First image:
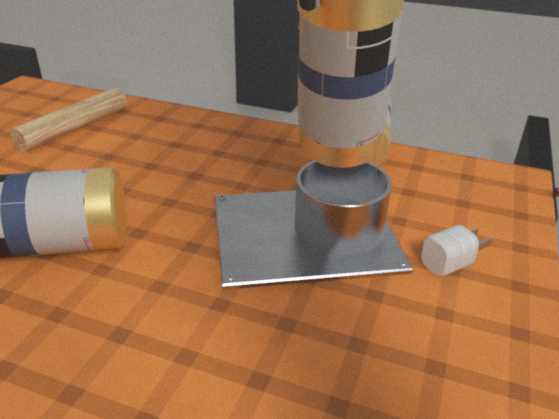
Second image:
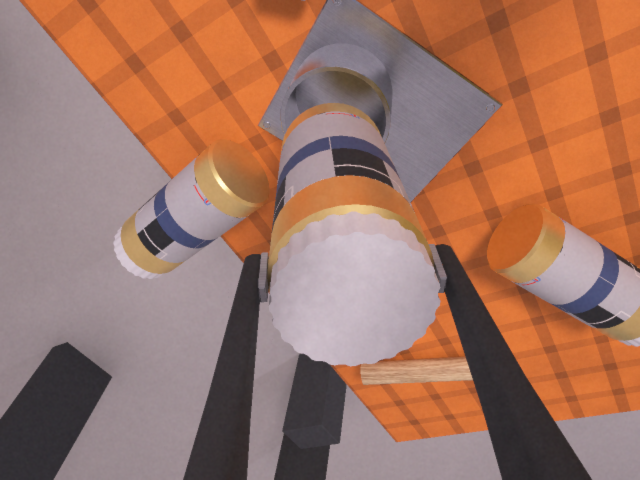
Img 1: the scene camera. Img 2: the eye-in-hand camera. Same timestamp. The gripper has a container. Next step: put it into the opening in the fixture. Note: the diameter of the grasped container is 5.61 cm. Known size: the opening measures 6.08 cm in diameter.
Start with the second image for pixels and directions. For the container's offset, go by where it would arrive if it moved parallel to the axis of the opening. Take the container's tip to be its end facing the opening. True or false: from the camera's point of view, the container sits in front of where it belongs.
False
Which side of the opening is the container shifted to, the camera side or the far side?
The far side, 4.0 mm.
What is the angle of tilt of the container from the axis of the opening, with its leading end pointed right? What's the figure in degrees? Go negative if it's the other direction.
-8
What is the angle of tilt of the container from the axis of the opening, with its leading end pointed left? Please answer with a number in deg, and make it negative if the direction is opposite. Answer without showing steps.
8
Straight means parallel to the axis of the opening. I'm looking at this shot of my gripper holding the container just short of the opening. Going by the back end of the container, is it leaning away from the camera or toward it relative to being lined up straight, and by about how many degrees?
Toward the camera, 10°
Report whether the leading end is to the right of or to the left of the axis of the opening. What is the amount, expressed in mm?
right, 3.2 mm
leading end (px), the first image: [340, 141]
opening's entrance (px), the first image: [343, 179]
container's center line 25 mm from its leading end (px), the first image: [342, 110]
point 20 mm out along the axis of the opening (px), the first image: [346, 154]
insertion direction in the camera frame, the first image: [-0.02, 0.82, 0.57]
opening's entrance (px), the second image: [334, 122]
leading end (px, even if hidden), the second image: [332, 152]
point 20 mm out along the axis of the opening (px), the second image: [330, 137]
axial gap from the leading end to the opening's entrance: 28.7 mm
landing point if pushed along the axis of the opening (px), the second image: [338, 129]
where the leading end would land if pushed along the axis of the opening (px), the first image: [336, 177]
